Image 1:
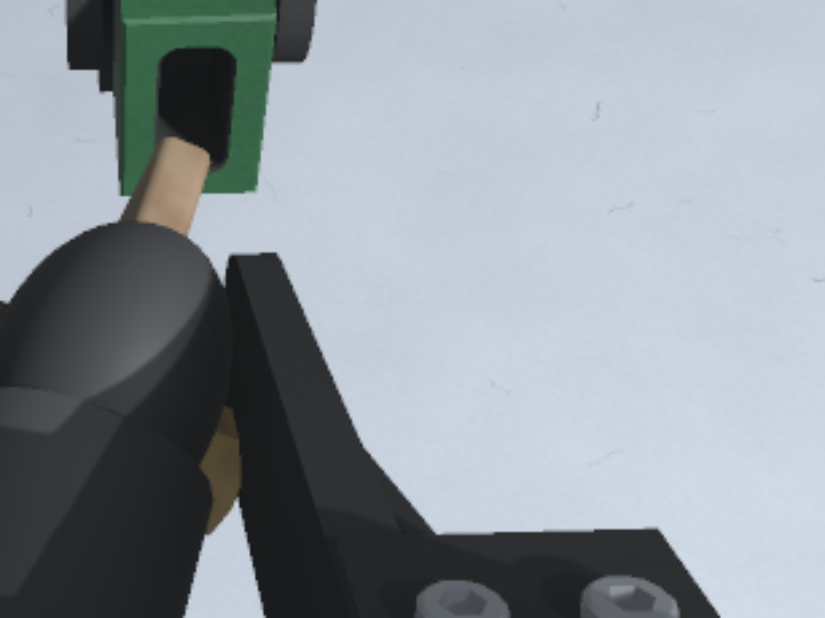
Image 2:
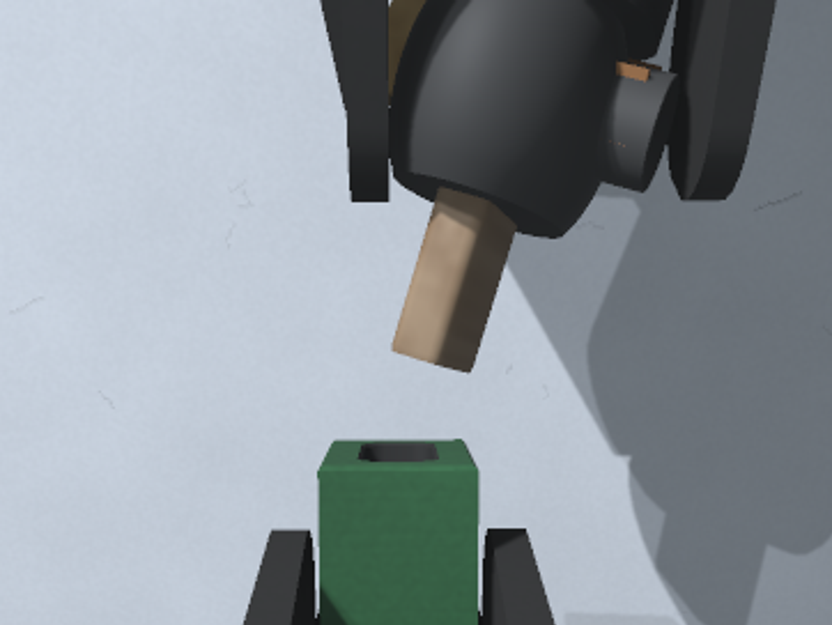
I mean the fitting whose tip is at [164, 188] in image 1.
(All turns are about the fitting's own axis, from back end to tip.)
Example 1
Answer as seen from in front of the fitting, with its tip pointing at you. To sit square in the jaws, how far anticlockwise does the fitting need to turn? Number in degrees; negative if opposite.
-16.8

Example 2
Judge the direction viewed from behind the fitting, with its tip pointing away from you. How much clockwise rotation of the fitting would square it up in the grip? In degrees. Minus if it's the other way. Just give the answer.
-16.8

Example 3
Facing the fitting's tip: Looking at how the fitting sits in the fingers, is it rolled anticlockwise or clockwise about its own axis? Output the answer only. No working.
anticlockwise
